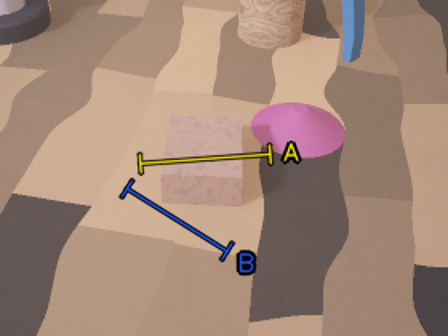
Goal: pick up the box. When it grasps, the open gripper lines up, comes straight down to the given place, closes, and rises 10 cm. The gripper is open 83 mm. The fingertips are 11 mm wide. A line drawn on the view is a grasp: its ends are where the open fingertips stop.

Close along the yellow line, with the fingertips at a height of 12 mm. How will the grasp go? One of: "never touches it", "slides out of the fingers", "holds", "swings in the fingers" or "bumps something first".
holds
